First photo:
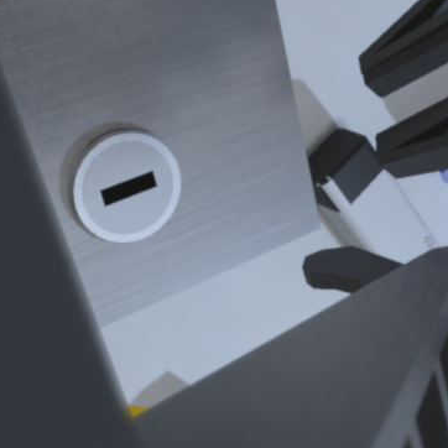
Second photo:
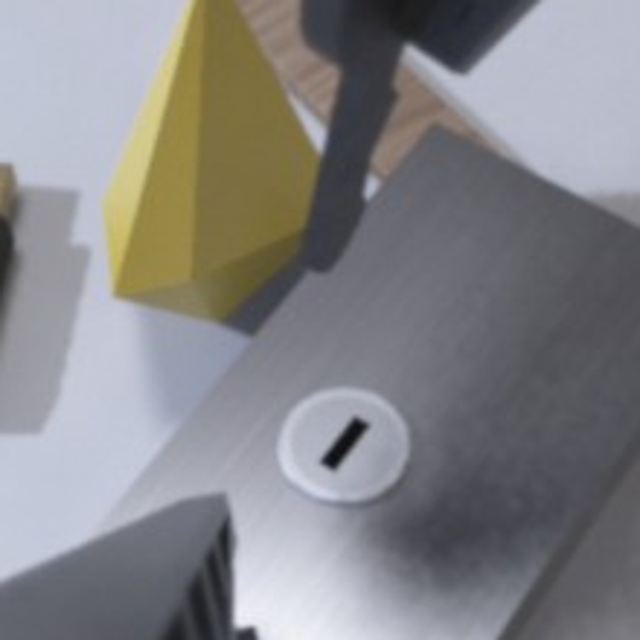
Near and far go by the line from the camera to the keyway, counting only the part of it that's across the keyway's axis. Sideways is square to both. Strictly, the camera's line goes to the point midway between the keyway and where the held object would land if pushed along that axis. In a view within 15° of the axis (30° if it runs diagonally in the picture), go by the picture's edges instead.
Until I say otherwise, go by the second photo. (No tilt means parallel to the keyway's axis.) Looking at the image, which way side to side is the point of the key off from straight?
Left
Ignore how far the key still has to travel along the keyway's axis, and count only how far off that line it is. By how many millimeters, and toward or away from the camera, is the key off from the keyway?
2.8 mm toward the camera.
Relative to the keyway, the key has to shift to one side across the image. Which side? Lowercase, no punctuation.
right
